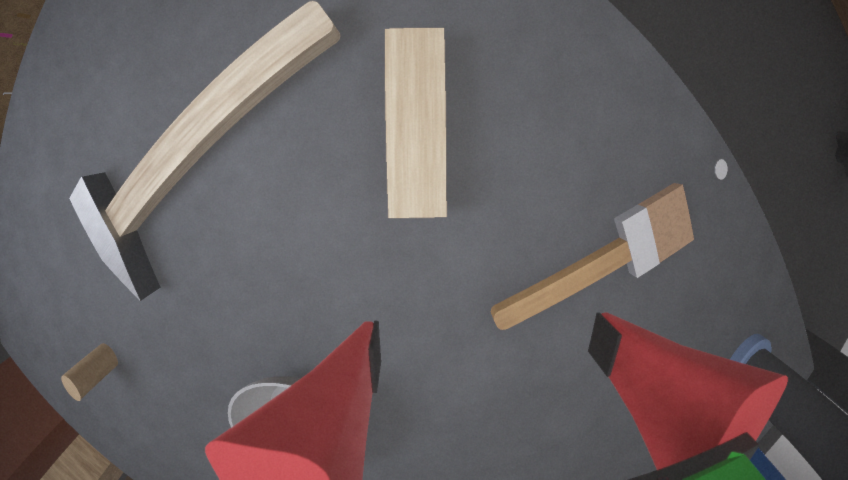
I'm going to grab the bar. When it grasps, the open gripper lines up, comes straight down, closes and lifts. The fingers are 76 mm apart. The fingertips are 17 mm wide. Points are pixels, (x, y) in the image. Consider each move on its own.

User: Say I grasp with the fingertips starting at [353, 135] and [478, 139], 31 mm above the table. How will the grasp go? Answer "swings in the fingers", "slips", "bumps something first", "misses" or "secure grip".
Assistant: misses

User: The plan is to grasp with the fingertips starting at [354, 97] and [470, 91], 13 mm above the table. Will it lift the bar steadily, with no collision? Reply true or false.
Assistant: true

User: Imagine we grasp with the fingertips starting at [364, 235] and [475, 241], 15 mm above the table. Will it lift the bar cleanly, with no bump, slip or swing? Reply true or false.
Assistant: false

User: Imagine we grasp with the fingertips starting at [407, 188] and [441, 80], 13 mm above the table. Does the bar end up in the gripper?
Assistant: No.

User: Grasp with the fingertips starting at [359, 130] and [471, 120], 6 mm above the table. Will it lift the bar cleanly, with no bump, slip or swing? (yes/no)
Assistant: yes

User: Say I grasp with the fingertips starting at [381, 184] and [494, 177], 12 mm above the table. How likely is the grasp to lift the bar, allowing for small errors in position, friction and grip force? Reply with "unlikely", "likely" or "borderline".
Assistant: likely

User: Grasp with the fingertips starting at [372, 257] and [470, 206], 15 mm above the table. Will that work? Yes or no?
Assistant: No

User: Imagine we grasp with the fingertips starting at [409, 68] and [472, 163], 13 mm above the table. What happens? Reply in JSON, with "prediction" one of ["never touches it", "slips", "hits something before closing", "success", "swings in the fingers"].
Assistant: {"prediction": "hits something before closing"}
